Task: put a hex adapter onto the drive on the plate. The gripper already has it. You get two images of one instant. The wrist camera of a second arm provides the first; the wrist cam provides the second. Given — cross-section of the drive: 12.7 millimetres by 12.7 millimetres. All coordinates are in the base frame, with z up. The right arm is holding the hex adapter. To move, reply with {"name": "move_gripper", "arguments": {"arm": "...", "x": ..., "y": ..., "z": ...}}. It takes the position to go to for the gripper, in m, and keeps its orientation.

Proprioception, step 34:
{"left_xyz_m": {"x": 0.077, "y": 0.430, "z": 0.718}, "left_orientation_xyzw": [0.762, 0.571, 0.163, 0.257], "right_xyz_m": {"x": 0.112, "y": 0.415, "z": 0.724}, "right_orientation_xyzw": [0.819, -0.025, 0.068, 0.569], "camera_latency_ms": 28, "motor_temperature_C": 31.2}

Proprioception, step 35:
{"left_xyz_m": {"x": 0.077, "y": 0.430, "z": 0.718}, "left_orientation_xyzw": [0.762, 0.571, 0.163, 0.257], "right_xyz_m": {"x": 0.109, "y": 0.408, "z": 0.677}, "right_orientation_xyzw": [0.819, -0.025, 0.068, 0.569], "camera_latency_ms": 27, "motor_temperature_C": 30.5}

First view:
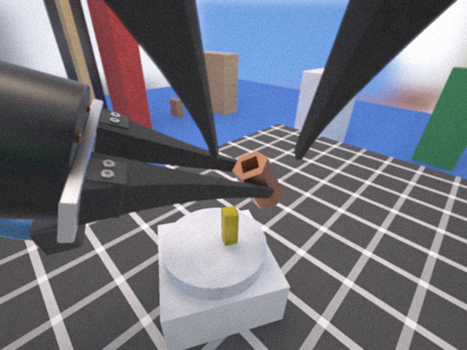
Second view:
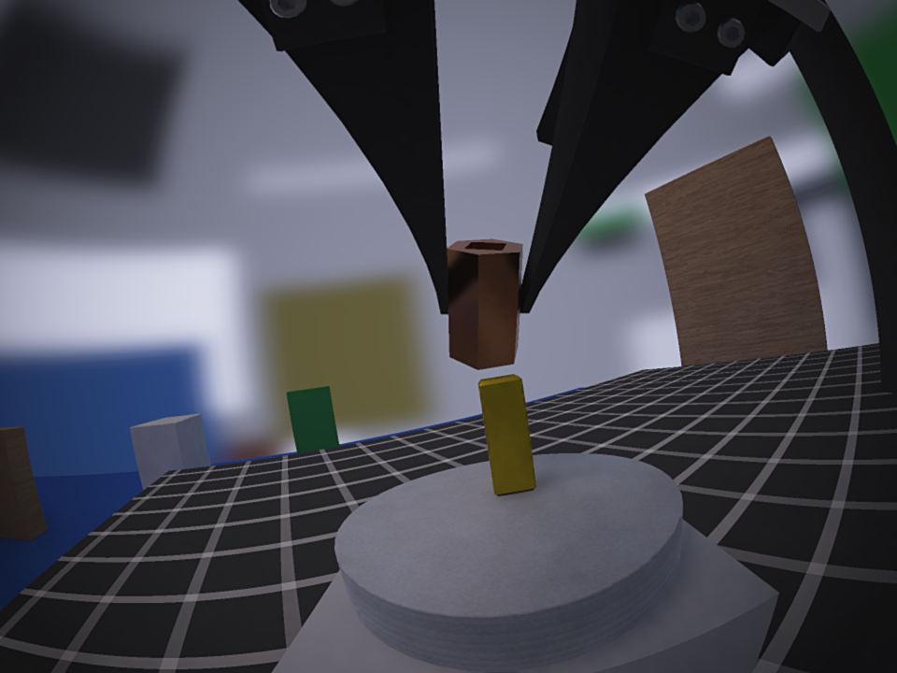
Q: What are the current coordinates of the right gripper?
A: {"x": 0.109, "y": 0.408, "z": 0.677}
